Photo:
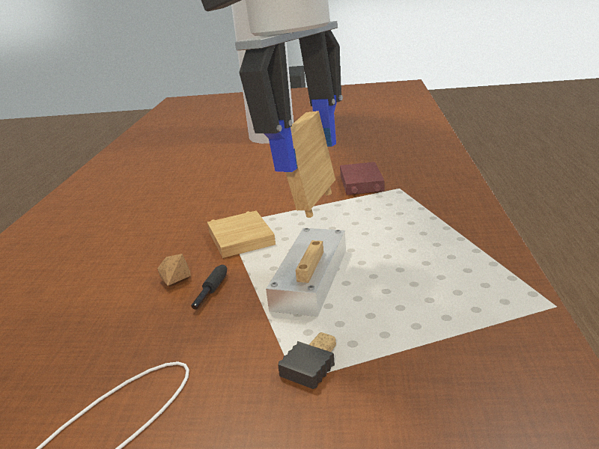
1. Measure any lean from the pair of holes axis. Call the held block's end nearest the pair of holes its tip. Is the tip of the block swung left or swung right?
It's swung right.
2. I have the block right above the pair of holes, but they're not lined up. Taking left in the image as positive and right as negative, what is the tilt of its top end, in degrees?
10°
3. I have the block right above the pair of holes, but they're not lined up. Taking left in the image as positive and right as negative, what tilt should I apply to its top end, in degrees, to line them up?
-10°
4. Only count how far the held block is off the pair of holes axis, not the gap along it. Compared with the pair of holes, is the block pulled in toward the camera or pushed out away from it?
Pushed out
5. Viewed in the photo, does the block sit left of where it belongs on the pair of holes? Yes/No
No
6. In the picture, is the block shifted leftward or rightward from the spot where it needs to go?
It's shifted rightward.
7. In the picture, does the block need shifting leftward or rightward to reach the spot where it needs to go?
It needs shifting leftward.
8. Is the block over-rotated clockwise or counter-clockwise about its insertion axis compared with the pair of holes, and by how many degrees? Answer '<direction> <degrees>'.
clockwise 10
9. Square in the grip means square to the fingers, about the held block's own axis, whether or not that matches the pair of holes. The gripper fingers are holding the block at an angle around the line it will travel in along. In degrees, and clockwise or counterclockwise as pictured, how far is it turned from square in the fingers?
3 degrees, counterclockwise
